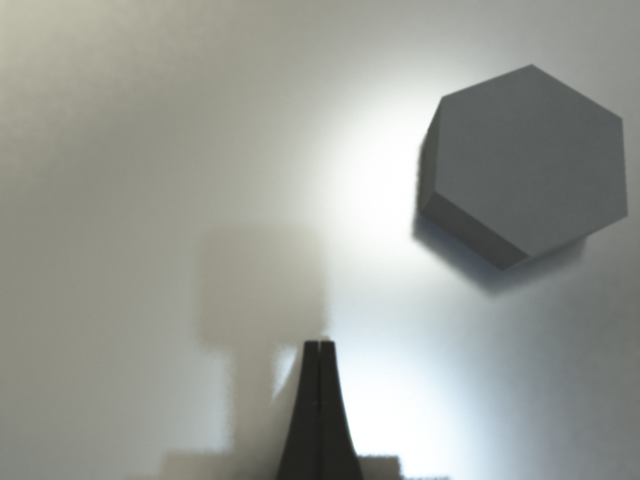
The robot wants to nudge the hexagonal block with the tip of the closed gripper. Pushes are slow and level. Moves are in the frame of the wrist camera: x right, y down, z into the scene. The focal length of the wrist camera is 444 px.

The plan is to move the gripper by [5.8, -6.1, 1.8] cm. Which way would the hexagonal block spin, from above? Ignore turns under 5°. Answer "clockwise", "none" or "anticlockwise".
clockwise

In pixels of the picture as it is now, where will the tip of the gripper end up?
[500, 145]

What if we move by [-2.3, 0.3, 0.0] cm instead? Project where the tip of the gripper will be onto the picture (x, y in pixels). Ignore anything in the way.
[236, 359]
